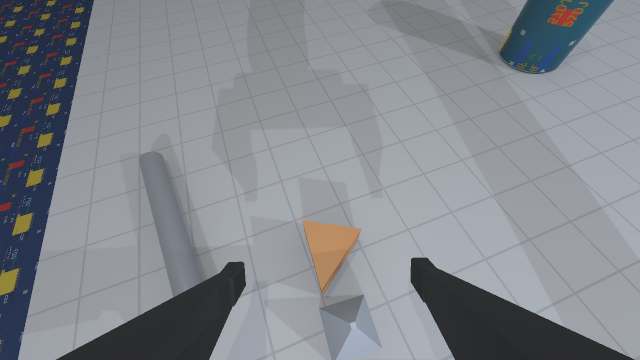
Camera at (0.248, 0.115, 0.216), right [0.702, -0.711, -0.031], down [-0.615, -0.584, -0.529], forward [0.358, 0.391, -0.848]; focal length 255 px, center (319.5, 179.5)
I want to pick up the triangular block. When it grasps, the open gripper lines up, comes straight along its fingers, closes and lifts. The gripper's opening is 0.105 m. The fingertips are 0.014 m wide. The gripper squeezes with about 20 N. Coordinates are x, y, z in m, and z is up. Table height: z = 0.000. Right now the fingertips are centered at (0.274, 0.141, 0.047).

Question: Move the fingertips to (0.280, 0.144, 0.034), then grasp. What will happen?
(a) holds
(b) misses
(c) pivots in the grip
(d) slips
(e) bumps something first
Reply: d

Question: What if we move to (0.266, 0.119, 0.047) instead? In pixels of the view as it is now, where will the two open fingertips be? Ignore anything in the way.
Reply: (258, 310) and (436, 307)

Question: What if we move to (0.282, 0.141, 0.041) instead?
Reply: (258, 266) and (415, 262)

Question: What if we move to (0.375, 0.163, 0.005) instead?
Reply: (330, 187) and (441, 184)

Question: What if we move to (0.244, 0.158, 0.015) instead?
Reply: (211, 296) and (355, 293)
